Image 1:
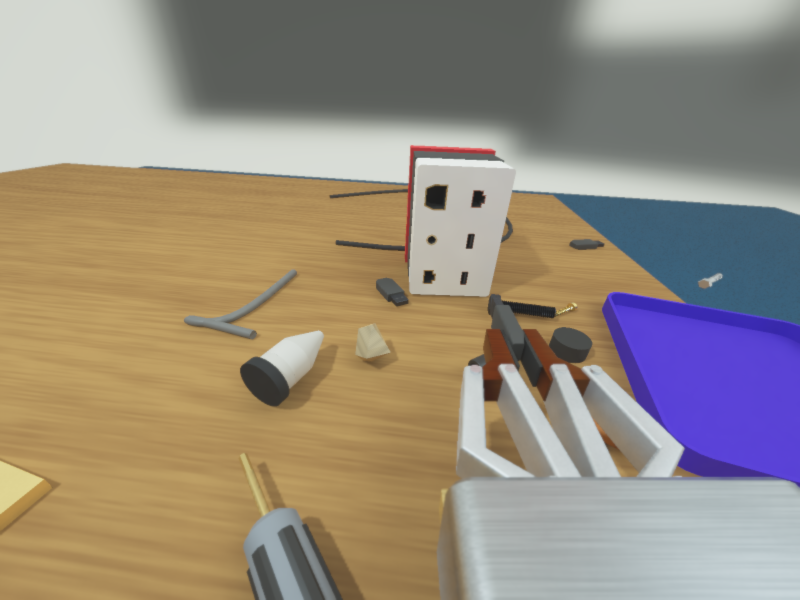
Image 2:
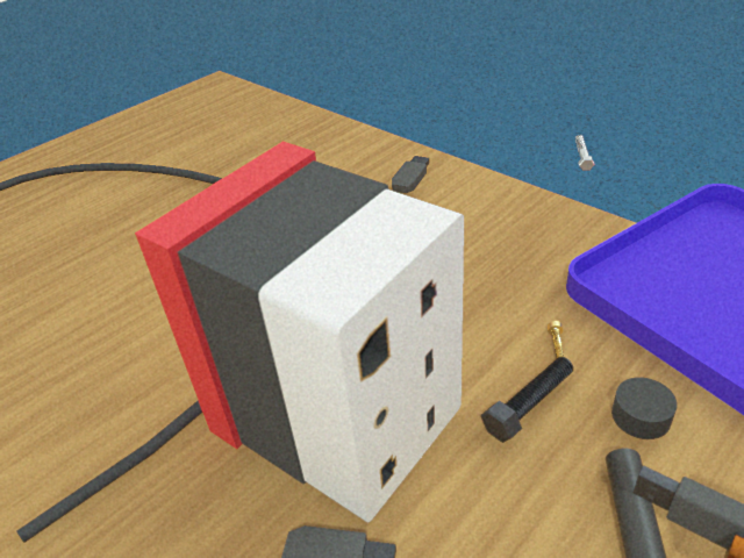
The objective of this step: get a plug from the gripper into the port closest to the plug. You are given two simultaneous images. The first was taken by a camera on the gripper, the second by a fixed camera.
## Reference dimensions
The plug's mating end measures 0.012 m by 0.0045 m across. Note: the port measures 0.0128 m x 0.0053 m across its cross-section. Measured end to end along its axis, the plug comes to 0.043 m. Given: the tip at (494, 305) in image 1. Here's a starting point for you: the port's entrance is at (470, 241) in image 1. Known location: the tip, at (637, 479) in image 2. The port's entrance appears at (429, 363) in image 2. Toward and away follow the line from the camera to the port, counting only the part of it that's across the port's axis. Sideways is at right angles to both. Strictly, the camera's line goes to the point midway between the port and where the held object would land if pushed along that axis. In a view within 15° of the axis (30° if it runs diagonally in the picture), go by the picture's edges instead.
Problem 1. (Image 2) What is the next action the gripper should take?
Turn the plug 2 degrees clockwise, as seen from its back end. Shift the plug 5 mm toward the top of the picture and 7 mm to the near side. Then guide it straight in.
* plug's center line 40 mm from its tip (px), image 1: (514, 348)
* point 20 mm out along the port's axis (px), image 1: (475, 251)
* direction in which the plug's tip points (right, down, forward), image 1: [0.00, -0.53, 0.85]
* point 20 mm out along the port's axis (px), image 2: (473, 384)
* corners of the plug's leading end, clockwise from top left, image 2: (643, 464), (637, 483), (632, 493), (638, 474)
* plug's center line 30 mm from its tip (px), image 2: (732, 525)
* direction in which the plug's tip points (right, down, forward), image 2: [-0.80, -0.34, 0.50]
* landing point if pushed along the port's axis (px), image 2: (430, 377)
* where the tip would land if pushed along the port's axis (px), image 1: (469, 251)
